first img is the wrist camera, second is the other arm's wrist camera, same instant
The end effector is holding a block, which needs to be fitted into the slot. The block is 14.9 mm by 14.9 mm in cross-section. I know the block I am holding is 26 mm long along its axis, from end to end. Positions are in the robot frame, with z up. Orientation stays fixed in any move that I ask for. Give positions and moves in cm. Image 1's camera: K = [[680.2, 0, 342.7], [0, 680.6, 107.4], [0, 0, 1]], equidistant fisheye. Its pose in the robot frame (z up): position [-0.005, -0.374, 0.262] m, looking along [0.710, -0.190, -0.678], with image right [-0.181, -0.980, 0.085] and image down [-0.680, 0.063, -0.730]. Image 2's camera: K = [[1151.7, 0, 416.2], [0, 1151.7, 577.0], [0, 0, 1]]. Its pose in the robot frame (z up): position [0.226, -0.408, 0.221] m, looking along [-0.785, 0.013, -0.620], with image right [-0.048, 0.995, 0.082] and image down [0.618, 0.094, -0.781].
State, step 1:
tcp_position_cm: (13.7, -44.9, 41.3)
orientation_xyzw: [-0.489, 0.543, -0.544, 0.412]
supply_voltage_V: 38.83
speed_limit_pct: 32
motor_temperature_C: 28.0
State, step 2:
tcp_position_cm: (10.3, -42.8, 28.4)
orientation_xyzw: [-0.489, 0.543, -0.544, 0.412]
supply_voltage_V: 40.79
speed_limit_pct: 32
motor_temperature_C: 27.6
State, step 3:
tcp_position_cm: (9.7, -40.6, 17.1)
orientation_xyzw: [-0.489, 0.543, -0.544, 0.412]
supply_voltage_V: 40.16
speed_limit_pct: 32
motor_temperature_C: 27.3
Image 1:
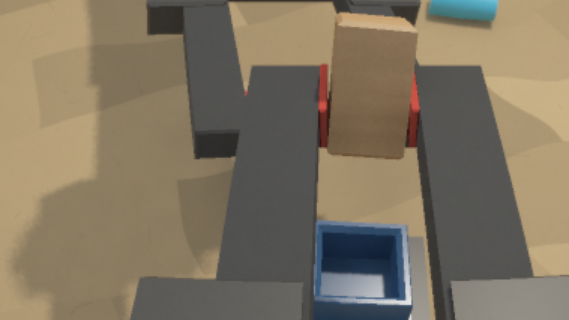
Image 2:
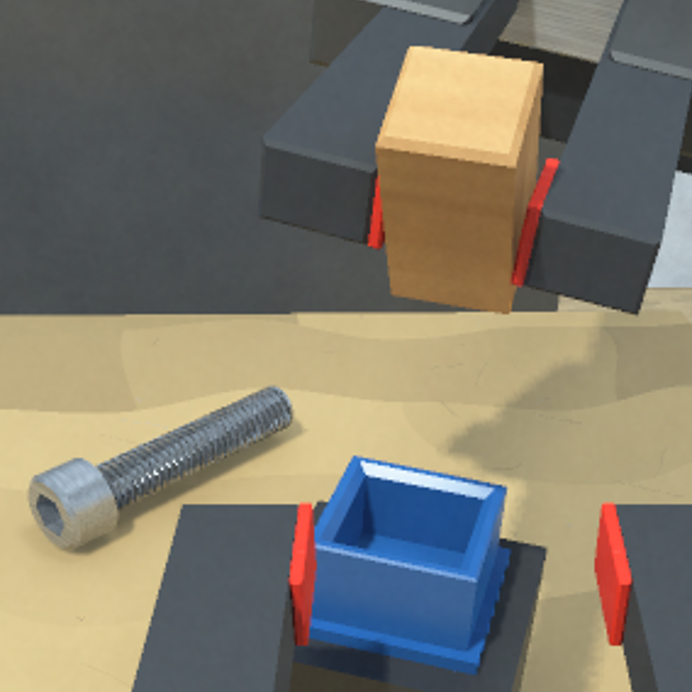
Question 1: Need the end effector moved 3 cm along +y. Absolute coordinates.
(9.7, -37.6, 17.1)

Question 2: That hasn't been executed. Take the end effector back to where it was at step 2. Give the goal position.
(10.3, -42.8, 28.4)

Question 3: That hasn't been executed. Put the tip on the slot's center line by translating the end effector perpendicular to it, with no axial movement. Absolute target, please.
(9.6, -41.0, 17.1)

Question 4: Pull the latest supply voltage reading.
40.16 V
